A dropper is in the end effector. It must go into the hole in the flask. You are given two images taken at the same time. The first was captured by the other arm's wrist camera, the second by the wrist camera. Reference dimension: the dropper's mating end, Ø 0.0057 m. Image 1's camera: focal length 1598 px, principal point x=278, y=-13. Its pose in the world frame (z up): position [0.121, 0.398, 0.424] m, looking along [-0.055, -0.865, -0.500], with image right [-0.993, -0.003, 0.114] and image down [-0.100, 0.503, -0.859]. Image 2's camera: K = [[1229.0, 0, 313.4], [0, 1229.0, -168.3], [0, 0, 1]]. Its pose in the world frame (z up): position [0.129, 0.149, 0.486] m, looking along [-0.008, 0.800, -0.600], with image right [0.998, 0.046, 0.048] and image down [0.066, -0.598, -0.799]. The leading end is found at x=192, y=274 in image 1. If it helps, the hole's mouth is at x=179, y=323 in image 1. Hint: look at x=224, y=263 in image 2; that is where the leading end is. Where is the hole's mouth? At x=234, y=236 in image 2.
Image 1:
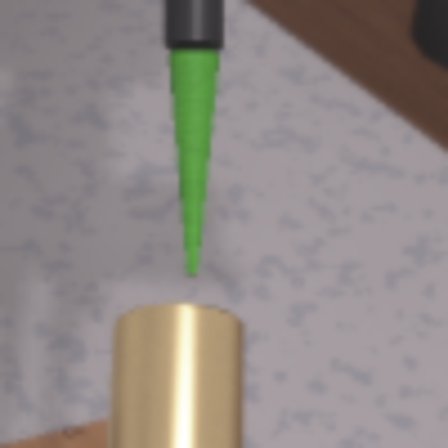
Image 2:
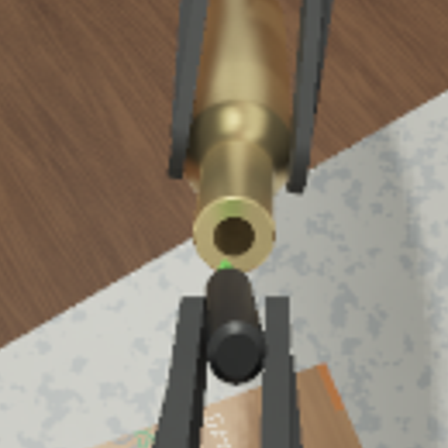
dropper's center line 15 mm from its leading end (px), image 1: x=193, y=134
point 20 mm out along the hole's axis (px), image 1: x=184, y=147
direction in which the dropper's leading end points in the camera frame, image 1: [0.00, 0.98, -0.21]
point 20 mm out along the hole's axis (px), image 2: x=231, y=296
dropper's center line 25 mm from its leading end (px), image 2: x=228, y=292
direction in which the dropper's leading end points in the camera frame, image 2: [-0.09, 0.18, 0.98]
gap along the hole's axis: 6.0 mm
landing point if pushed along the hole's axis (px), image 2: x=225, y=246
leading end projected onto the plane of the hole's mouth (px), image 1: x=190, y=328
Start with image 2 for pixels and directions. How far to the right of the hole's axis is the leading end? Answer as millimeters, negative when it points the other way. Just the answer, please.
-1.3
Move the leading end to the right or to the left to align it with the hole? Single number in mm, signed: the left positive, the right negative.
-1.3
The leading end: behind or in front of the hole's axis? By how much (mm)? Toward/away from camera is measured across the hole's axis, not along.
1.8 mm behind
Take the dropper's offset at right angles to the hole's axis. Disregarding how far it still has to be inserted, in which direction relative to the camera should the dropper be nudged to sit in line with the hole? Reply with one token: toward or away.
toward
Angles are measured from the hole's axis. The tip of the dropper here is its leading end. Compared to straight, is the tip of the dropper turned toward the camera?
No
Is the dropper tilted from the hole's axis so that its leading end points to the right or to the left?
left
